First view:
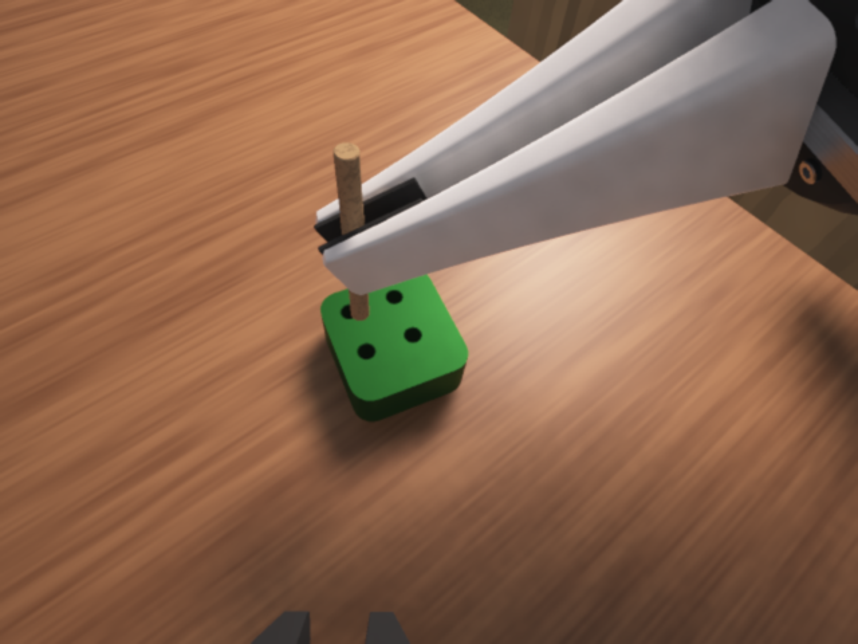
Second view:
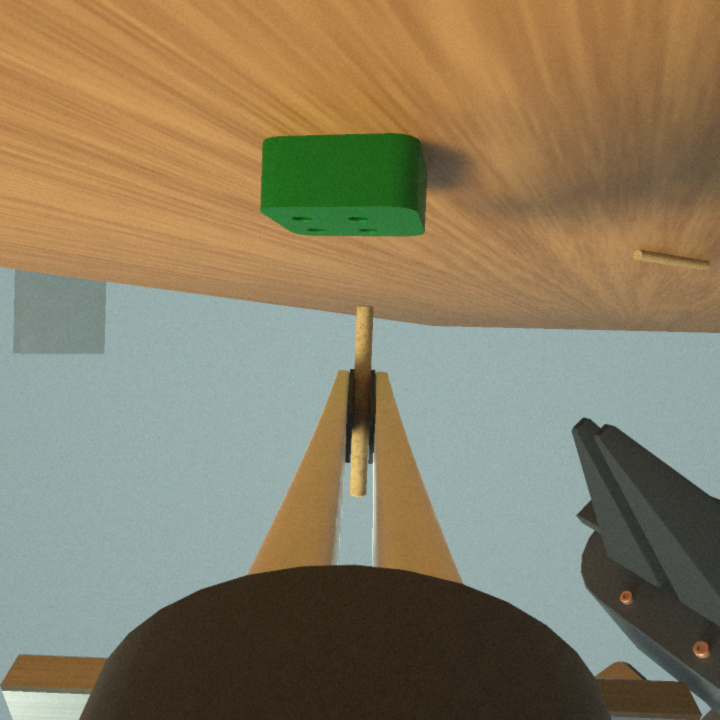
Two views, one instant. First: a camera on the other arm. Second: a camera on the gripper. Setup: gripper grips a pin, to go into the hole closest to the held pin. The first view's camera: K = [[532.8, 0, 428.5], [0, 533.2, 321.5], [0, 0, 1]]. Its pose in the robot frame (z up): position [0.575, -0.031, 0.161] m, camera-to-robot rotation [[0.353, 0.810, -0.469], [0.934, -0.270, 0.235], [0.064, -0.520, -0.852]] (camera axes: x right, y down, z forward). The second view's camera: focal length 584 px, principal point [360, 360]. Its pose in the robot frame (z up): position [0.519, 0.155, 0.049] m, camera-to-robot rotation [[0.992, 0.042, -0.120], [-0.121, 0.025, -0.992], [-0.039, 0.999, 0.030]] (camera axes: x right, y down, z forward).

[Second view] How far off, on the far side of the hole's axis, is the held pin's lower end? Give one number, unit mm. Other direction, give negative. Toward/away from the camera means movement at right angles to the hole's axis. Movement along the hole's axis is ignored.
0.8
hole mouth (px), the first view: [366, 351]
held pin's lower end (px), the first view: [360, 313]
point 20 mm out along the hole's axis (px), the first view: [363, 316]
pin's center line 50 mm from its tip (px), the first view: [348, 172]
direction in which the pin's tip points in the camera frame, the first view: [-0.06, 0.52, 0.85]
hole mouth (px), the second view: [368, 230]
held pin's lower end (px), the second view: [365, 306]
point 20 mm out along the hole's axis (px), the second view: [365, 300]
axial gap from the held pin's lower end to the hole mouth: 21.6 mm
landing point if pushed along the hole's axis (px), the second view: [368, 231]
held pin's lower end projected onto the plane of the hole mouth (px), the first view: [363, 351]
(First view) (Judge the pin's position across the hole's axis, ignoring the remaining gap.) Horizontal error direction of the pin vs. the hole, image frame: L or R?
L
